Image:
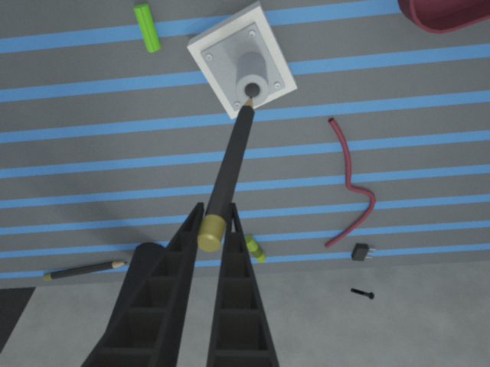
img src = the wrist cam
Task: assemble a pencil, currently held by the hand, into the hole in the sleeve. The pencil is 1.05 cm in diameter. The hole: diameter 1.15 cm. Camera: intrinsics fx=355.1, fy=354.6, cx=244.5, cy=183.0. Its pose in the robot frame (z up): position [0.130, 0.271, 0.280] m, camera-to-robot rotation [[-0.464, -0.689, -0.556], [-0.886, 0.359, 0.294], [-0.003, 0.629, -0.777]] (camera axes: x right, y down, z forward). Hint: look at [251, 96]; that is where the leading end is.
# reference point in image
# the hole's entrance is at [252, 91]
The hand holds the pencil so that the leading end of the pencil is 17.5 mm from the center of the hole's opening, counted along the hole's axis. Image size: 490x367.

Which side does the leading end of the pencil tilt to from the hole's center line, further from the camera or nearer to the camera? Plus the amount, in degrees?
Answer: 1° nearer
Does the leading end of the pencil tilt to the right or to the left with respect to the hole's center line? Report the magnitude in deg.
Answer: 8° right
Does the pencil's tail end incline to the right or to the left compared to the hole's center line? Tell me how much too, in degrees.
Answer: 8° left
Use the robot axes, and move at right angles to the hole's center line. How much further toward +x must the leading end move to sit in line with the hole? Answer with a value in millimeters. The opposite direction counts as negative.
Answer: -3.8
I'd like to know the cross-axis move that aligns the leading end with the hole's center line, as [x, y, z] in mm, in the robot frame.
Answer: [-3.8, 0.9, 0.0]
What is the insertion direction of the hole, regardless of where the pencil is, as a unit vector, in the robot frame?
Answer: [0.00, 0.00, -1.00]
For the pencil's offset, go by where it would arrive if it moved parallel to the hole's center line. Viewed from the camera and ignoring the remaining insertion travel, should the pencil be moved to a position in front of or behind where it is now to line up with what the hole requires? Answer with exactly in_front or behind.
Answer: behind
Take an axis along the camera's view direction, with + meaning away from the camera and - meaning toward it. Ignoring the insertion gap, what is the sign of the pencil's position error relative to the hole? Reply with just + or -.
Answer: -
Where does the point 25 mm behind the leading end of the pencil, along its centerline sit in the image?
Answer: [245, 115]
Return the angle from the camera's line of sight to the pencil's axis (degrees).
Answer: 28
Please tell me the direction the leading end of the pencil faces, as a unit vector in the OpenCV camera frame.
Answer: [0.15, -0.64, 0.75]
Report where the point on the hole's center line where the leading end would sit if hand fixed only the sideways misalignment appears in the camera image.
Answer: [252, 101]
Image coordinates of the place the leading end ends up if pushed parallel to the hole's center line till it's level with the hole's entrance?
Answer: [251, 86]
